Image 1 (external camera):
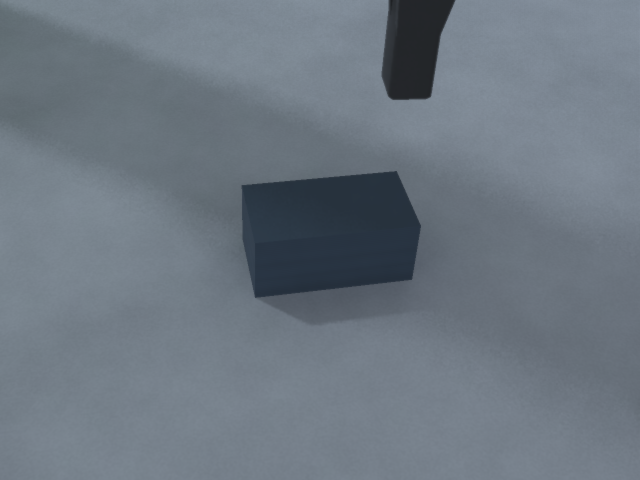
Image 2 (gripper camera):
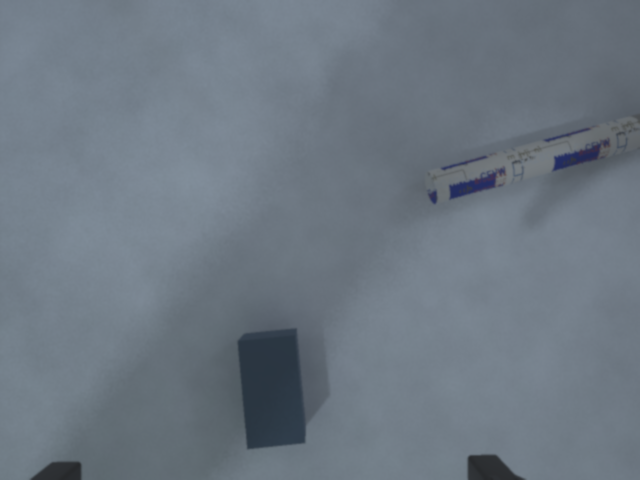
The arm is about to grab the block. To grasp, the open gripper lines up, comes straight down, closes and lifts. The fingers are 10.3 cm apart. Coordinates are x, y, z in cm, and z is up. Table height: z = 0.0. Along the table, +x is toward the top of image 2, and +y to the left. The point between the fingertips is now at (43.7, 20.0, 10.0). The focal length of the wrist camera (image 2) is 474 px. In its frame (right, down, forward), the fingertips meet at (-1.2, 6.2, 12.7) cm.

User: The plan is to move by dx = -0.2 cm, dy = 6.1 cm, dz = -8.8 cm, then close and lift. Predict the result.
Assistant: A finger hits the block on the way in.
